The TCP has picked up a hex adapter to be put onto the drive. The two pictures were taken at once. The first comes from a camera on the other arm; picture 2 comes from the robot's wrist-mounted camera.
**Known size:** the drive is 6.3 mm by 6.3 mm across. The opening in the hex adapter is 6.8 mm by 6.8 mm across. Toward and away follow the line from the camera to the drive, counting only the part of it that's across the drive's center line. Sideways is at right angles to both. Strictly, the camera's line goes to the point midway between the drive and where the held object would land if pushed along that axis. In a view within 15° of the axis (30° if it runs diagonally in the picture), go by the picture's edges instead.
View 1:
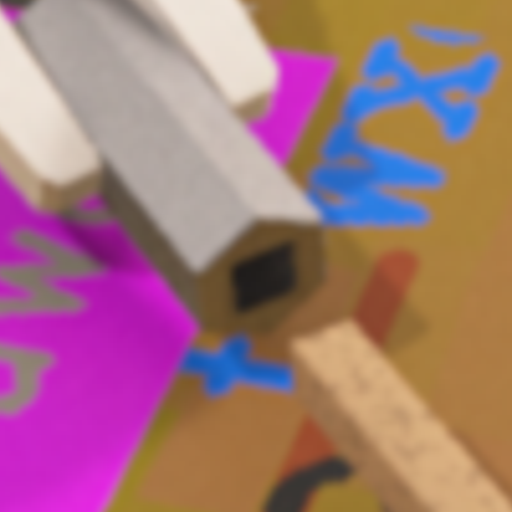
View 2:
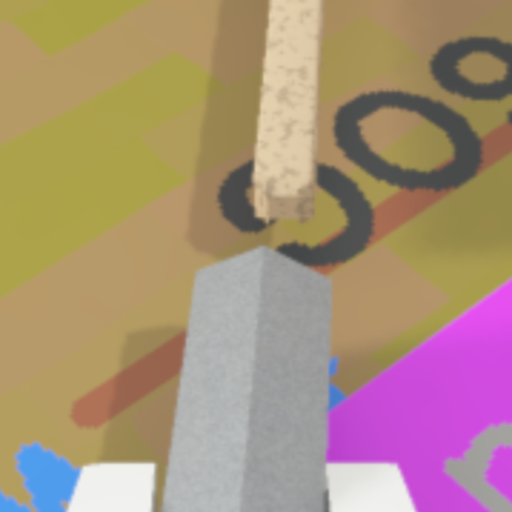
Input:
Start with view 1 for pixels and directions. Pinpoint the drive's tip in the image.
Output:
(314, 349)
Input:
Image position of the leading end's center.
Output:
(264, 277)
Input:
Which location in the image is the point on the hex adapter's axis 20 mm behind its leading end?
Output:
(168, 160)
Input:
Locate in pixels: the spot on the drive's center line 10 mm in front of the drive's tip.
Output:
(262, 287)
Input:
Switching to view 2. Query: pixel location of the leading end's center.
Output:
(263, 301)
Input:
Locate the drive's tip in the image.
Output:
(283, 207)
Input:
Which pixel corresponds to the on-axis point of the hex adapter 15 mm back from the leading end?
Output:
(253, 420)
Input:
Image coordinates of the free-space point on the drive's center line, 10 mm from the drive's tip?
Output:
(278, 276)
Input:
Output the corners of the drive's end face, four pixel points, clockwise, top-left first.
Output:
(258, 188), (306, 189), (308, 225), (260, 224)
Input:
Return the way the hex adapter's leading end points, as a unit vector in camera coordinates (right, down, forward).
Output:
[0.11, -0.50, 0.86]
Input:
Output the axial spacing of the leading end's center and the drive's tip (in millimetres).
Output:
12.4
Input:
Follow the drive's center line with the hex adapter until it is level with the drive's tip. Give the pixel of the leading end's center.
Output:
(271, 214)
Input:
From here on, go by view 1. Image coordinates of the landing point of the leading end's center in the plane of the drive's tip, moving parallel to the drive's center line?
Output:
(327, 353)
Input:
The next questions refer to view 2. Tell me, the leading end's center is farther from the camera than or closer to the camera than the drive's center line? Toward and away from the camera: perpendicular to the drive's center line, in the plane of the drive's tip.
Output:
farther
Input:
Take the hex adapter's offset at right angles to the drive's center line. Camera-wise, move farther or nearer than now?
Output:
Nearer
